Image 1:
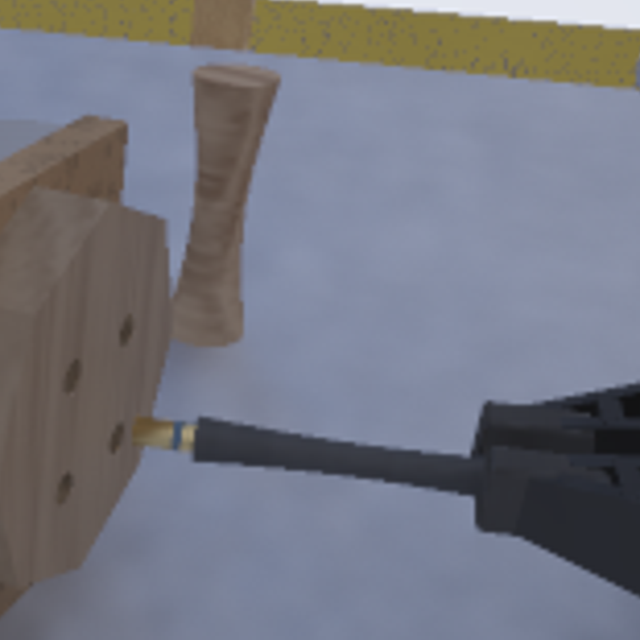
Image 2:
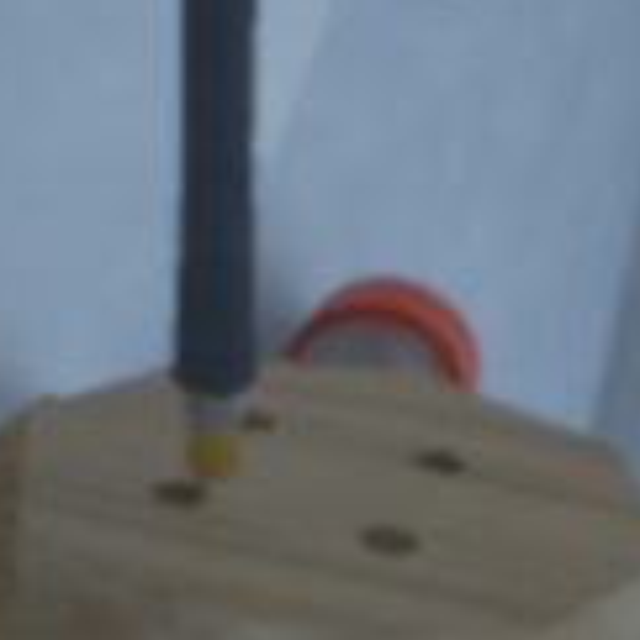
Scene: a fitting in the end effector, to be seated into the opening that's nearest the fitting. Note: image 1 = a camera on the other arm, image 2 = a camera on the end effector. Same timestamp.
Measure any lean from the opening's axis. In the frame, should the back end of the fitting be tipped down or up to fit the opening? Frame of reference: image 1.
down
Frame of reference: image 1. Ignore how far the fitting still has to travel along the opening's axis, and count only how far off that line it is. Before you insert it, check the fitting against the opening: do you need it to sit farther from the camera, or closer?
Farther
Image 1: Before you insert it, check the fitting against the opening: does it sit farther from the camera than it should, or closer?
Closer
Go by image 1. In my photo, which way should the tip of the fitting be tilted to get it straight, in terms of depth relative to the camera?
Away from the camera
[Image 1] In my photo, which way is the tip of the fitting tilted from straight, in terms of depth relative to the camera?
Toward the camera
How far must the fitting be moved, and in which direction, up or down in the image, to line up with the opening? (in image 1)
2.0 mm down
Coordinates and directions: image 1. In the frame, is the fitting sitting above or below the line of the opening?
Above
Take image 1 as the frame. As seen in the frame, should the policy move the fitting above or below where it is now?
Below
